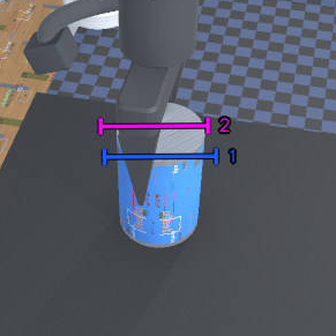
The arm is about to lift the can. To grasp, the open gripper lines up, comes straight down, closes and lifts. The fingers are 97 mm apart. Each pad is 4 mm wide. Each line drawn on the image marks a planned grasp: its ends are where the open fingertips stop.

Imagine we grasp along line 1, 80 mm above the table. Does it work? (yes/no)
yes
